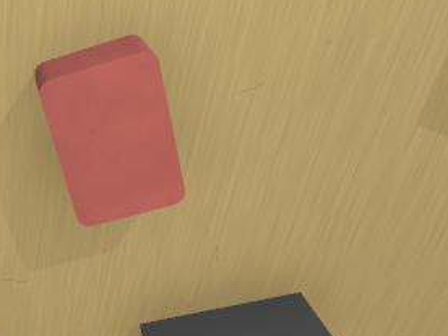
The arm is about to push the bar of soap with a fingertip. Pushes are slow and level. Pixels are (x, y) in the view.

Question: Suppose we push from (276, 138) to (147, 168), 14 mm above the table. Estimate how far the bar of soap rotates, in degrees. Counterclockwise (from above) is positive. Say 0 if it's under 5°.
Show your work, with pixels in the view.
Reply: In the view, it goes mostly left.
The center of mass is at (109, 134).
The push's line passes below the center of mass.
Pushing left, below the center of mass, turns it clockwise.
Answer: -20
